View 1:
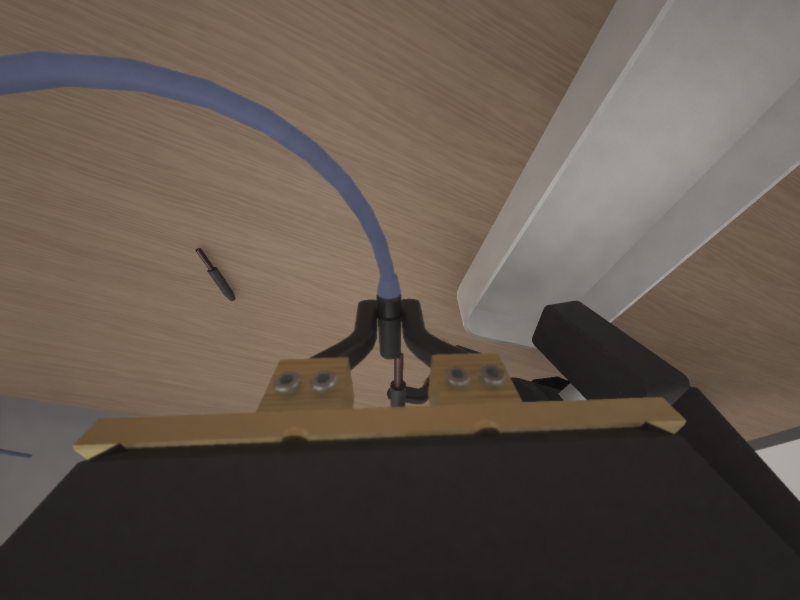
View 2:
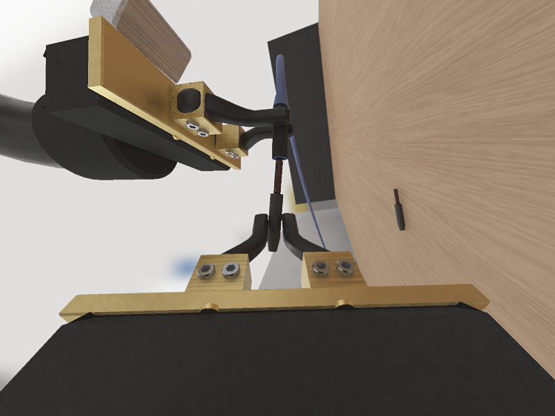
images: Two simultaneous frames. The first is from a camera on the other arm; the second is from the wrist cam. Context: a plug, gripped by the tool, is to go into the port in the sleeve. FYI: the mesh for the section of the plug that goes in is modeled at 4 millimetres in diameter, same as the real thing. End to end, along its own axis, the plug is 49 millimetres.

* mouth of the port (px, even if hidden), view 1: (390, 351)
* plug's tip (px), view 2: (279, 160)
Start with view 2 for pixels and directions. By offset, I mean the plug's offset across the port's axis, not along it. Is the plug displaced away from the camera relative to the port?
No
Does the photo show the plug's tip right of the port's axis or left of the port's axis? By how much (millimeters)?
left, 0.1 mm
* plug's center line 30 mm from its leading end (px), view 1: (397, 402)
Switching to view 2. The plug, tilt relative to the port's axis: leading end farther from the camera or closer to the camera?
closer
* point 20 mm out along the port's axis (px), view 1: (391, 384)
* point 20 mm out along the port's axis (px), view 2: (279, 194)
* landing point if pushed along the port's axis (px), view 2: (279, 156)
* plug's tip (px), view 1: (398, 353)
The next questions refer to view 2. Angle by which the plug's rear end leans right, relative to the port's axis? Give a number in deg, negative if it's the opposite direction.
-4
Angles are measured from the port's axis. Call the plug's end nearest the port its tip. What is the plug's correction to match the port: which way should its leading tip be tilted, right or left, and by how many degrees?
Left, 4 degrees
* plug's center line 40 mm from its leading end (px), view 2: (273, 234)
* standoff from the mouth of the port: 2.0 mm
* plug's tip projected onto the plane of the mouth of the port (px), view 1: (398, 350)
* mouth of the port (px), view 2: (279, 158)
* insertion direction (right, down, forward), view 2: [0.01, -1.00, -0.01]
